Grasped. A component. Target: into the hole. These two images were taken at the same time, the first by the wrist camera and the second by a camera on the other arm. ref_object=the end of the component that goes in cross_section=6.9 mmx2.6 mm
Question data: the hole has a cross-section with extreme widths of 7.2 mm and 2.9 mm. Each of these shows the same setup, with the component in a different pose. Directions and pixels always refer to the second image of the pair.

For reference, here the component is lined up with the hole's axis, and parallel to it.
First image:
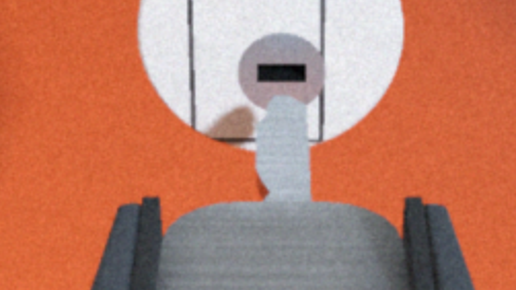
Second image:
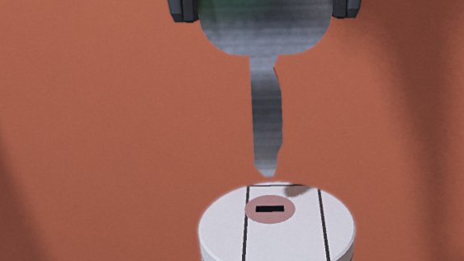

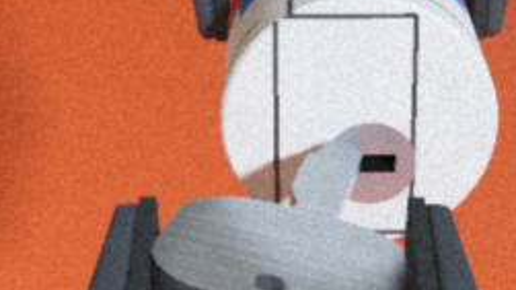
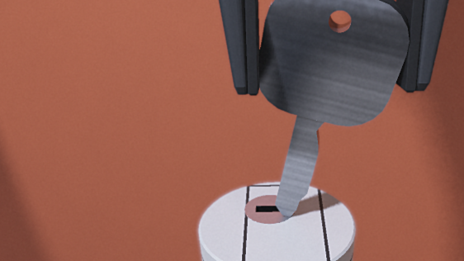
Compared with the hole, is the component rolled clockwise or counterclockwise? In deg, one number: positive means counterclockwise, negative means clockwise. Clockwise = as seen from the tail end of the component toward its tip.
-10

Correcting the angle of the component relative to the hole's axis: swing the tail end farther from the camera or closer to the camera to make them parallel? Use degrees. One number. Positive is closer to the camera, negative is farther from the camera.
-10

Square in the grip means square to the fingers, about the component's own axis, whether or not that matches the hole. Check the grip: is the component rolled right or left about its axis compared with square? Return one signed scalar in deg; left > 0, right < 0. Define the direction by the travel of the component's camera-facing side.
10

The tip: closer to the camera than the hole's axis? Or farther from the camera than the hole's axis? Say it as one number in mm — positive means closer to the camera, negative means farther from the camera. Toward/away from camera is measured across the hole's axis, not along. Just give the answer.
2.5
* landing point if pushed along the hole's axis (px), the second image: [287, 214]
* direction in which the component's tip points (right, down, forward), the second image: [-0.15, 0.68, 0.72]

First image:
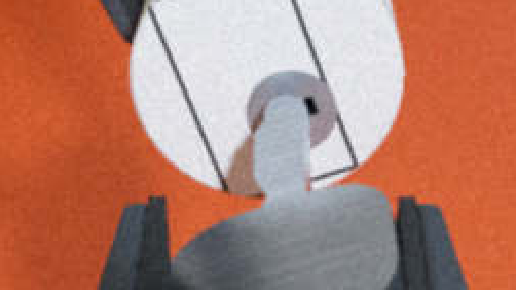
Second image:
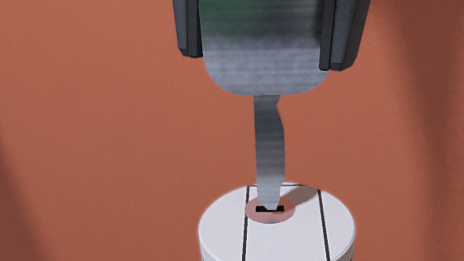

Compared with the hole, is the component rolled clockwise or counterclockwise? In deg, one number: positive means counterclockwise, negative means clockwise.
0

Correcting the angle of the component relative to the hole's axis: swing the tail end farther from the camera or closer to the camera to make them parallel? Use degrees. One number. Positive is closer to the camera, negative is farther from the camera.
1

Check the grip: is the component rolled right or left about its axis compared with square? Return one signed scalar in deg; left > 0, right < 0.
-20

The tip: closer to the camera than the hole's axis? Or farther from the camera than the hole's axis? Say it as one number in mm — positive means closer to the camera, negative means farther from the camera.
2.7
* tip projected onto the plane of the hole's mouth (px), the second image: [271, 215]
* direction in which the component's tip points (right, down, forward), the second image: [0.03, 0.82, 0.57]

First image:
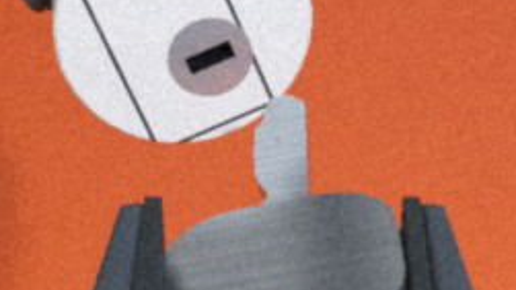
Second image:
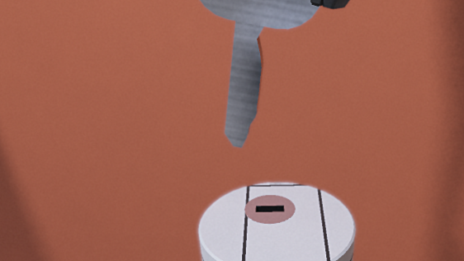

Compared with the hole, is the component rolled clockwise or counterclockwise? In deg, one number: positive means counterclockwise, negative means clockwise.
-9

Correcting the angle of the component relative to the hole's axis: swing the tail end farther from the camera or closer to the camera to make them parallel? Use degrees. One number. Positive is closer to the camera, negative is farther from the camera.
-4

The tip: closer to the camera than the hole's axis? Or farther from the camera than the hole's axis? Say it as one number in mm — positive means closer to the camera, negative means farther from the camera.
-3.5
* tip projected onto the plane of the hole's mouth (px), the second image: [242, 202]
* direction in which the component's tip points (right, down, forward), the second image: [-0.13, 0.76, 0.63]

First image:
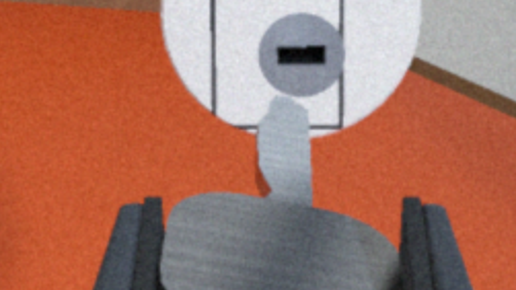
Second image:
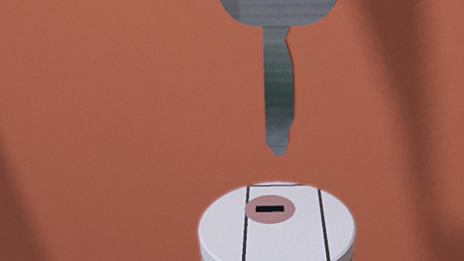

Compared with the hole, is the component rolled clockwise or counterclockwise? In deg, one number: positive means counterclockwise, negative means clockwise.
-12

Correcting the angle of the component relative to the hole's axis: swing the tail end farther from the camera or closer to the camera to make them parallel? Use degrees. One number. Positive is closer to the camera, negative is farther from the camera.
10

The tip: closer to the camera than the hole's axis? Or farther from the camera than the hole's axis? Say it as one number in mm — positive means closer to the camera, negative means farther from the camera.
-3.7
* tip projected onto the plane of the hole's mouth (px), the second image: [281, 200]
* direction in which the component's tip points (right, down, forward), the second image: [0.03, 0.90, 0.44]

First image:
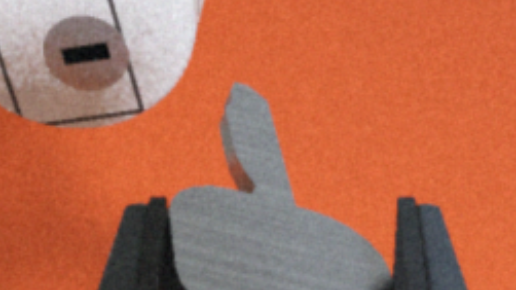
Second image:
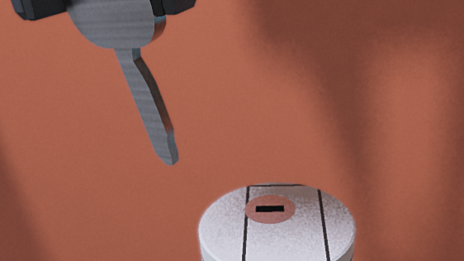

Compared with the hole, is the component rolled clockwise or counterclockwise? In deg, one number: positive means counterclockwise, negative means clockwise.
-33

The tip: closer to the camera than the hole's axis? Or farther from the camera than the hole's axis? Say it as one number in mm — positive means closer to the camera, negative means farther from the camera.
-5.6
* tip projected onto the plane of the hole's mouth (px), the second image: [178, 204]
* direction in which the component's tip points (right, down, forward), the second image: [0.23, 0.78, 0.58]
